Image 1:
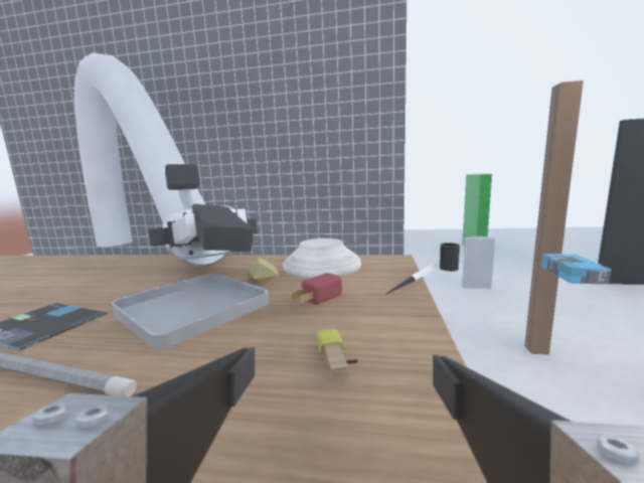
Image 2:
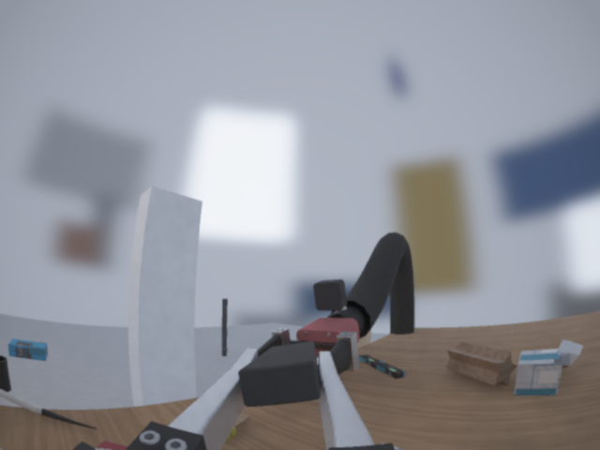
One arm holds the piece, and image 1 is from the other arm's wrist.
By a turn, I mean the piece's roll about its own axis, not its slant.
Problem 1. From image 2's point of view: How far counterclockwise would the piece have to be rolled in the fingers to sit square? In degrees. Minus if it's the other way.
-11

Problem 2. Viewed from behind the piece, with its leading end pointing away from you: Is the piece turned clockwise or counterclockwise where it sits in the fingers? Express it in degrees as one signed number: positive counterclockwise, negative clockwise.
11

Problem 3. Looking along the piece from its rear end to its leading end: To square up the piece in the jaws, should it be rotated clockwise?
yes
